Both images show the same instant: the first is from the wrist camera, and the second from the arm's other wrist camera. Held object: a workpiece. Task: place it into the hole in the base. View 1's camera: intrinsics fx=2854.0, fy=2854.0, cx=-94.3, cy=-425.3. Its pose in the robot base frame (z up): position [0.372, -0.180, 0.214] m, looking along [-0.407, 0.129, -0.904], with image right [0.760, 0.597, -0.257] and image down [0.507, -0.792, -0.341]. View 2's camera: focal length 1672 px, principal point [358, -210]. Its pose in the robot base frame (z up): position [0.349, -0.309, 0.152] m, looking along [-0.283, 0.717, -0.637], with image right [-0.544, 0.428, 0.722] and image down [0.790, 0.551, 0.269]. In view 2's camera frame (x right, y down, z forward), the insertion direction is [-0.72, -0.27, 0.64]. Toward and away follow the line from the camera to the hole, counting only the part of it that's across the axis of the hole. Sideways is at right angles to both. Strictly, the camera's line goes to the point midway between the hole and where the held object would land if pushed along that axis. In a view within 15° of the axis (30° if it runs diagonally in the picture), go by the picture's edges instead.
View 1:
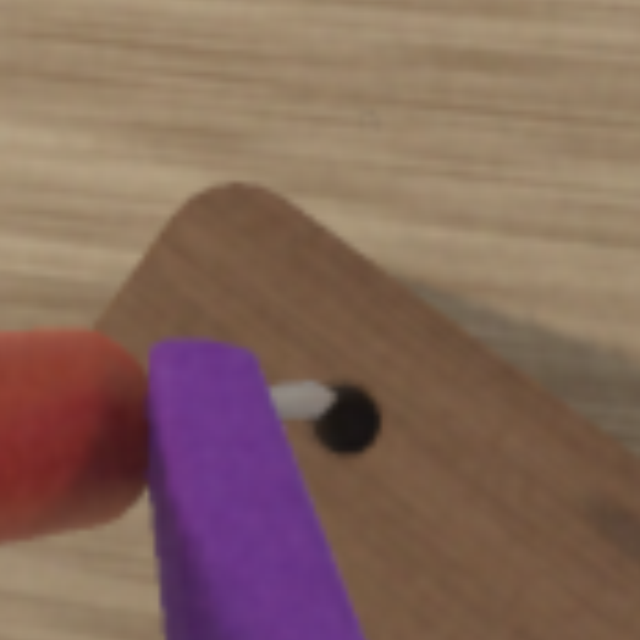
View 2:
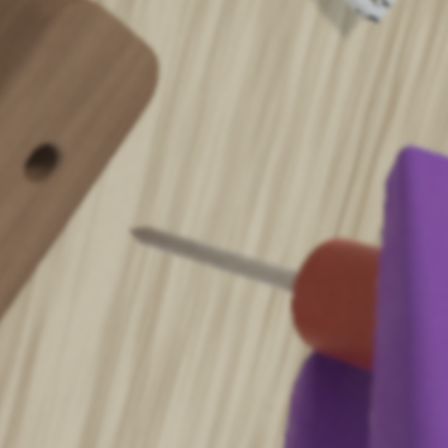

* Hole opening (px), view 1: [345, 419]
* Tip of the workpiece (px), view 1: [333, 396]
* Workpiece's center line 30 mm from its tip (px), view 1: [78, 427]
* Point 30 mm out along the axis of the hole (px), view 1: [276, 377]
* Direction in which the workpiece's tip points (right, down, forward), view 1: [0.53, 0.19, 0.83]
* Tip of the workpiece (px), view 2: [129, 230]
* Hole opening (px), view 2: [43, 164]
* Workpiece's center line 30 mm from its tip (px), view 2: [331, 293]
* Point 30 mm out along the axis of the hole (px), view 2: [246, 303]
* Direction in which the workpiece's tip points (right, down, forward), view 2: [-0.66, 0.02, 0.75]
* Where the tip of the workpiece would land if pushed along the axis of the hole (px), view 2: [44, 172]
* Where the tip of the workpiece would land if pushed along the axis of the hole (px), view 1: [359, 414]
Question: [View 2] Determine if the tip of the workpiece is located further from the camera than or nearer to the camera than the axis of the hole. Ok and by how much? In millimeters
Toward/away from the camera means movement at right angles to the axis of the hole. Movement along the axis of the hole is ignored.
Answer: Further, 1 mm
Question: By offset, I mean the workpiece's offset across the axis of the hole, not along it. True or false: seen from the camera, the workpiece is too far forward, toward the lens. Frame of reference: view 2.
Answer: False
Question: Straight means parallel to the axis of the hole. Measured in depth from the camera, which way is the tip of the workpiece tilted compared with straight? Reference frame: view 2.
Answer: Away from the camera
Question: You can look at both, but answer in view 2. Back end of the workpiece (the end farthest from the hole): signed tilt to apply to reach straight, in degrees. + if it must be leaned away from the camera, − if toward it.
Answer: 16°
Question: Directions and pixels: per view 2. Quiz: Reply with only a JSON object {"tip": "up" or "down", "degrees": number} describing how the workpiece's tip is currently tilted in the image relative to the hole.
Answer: {"tip": "down", "degrees": 9}
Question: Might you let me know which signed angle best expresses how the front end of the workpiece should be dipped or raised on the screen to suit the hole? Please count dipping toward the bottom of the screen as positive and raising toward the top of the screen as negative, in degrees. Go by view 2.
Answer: -9°
